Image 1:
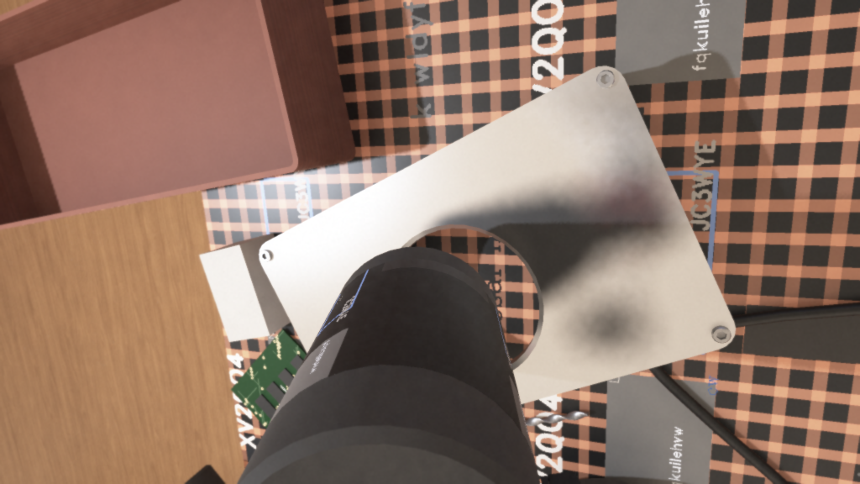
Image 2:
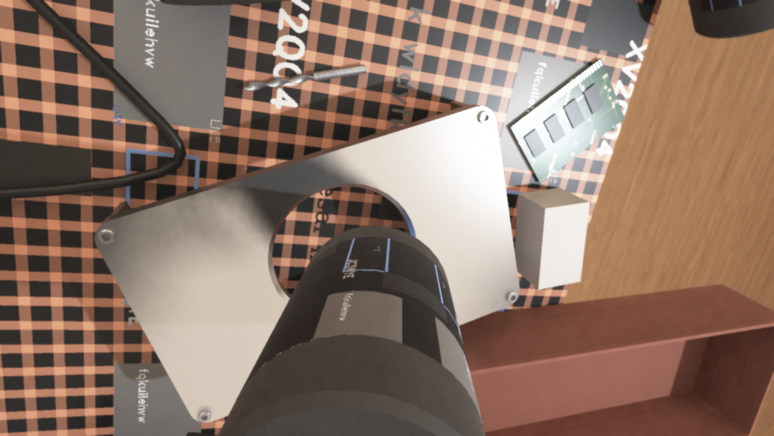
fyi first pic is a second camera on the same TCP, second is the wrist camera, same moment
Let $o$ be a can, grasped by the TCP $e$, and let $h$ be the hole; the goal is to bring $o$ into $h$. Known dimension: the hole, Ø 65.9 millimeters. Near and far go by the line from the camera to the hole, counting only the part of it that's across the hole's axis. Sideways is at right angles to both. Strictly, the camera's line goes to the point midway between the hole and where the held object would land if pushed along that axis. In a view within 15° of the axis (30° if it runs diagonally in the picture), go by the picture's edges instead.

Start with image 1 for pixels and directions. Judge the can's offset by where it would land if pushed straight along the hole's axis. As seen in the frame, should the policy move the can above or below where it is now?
Below
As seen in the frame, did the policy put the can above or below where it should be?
Above
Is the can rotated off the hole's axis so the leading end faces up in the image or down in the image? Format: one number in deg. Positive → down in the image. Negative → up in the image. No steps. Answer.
-1
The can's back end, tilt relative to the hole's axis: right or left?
right
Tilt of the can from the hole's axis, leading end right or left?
left
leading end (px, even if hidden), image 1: (416, 323)
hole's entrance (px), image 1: (459, 305)
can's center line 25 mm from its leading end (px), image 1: (412, 355)
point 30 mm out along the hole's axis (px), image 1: (436, 333)
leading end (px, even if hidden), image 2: (375, 295)
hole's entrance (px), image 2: (345, 256)
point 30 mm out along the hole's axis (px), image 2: (359, 286)
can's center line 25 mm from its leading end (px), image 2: (371, 324)
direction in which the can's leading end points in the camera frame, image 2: [0.03, -0.27, 0.96]
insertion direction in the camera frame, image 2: [-0.27, -0.34, 0.90]
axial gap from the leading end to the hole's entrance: 30.3 mm
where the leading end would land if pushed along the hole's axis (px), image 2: (359, 263)
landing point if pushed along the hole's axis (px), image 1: (442, 296)
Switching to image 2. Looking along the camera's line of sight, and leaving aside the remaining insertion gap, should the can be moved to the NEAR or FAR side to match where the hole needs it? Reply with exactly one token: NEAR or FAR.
NEAR
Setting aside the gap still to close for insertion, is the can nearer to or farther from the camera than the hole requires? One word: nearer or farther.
farther
